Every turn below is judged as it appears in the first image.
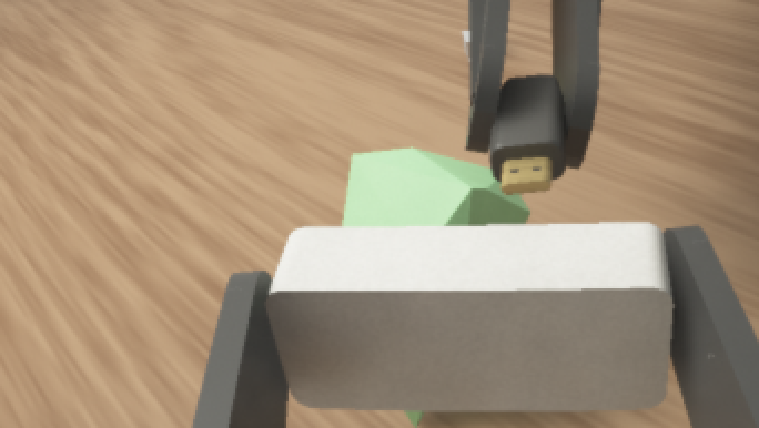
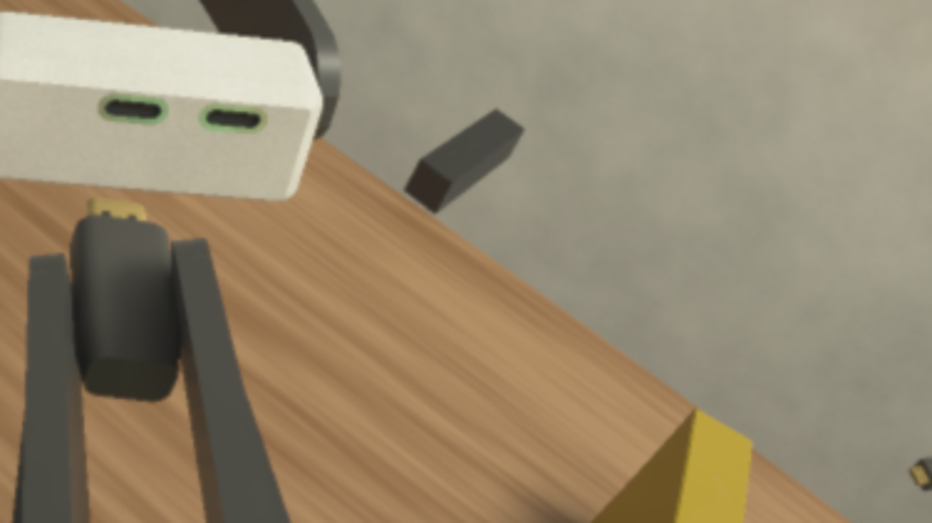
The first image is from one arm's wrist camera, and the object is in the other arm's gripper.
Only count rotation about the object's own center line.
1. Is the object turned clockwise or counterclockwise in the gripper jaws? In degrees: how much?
Counterclockwise, 18 deg

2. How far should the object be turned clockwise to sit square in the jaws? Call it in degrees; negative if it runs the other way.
18
